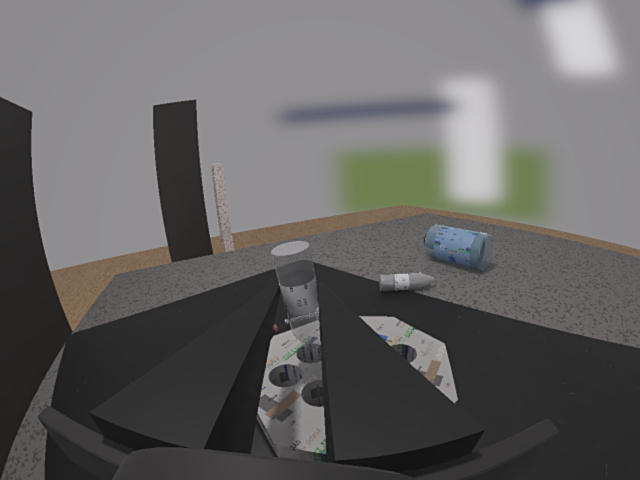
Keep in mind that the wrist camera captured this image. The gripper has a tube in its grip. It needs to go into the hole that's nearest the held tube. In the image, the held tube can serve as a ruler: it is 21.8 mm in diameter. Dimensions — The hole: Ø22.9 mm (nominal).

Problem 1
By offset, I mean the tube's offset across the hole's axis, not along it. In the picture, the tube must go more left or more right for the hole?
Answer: More left
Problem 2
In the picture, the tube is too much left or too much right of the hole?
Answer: Too much right
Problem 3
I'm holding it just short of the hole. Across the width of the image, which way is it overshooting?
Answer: To the right.
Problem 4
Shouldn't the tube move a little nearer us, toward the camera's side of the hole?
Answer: No
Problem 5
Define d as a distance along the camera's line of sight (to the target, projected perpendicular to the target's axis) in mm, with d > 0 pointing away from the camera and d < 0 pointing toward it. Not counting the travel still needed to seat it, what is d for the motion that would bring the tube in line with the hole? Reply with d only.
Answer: 6
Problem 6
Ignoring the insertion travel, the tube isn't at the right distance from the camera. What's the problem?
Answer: It's too close to the camera.
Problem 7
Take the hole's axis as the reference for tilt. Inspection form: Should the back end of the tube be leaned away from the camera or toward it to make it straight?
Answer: The back end should be leaned 3° away from the camera.
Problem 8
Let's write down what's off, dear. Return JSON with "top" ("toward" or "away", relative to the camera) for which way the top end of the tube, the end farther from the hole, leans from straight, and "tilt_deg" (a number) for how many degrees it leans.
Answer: {"top": "toward", "tilt_deg": 3}
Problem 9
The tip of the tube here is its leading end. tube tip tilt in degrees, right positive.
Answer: 5
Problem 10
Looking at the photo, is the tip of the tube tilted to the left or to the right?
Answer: To the right.
